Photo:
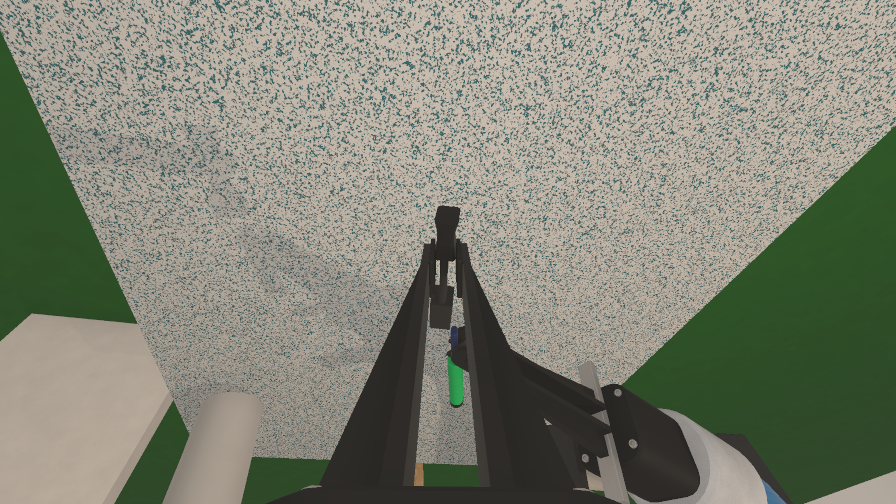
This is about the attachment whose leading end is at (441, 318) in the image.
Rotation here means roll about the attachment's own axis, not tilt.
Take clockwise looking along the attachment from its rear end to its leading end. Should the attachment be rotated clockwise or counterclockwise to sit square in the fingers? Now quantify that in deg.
6.1° counterclockwise
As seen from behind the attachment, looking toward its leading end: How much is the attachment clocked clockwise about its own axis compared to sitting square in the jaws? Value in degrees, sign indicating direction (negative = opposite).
6.1
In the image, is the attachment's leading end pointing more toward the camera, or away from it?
away
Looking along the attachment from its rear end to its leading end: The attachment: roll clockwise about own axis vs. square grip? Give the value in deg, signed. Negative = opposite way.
6.1
